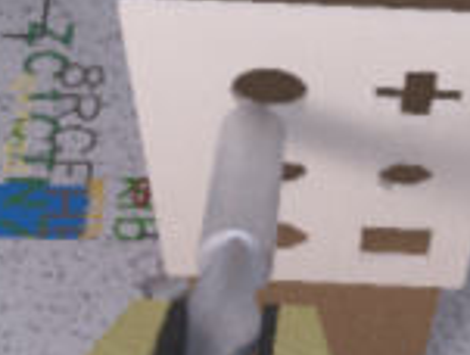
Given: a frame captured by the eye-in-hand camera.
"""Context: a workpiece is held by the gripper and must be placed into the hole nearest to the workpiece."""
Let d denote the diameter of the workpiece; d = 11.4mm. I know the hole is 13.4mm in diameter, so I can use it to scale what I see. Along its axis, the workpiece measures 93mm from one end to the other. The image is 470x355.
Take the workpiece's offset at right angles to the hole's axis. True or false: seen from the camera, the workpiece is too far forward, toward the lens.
False
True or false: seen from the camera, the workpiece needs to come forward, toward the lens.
True
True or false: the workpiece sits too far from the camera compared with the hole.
True
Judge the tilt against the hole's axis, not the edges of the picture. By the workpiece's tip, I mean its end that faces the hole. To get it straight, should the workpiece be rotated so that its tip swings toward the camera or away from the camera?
Toward the camera
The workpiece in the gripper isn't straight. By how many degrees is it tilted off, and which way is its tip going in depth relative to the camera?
27°, tip away from the camera
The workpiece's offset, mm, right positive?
-2.3 mm
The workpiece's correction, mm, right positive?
2.3 mm
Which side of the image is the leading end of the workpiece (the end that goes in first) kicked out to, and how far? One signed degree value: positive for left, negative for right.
-2°
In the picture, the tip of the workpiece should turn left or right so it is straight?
left
